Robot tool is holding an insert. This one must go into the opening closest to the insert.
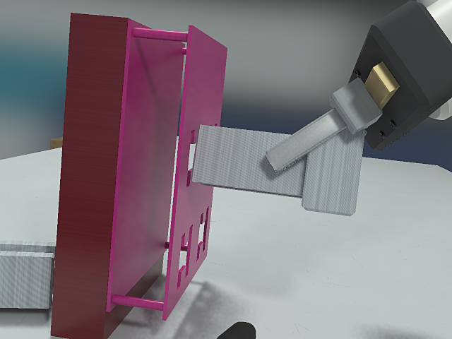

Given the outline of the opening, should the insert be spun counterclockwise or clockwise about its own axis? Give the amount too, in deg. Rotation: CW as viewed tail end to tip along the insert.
Counterclockwise, 13°

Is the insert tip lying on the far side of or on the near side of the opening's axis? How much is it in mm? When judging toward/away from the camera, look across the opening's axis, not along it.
Hard to tell from this view: probably between 12.0 mm to the near side and 2.0 mm to the far side. A closer look or another angle would help.

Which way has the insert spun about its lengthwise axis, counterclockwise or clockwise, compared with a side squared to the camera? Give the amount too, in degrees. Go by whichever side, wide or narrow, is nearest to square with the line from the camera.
Clockwise, 6°

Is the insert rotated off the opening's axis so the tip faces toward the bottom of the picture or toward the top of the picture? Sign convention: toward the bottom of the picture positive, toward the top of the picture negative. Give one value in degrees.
0

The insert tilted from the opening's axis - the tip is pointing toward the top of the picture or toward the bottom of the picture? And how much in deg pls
0°
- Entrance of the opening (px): [194, 156]
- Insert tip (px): [200, 156]
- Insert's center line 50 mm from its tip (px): [288, 166]
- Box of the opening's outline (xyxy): [186, 127, 201, 186]
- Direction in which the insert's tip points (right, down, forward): [-0.97, -0.12, 0.19]
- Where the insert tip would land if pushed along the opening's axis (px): [192, 155]
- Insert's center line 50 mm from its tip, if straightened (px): [288, 166]
